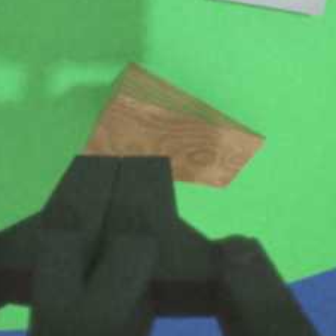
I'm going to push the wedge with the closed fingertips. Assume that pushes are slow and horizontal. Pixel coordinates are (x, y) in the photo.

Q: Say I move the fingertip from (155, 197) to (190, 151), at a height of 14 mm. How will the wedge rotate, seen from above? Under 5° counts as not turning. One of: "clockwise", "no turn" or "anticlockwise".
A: anticlockwise
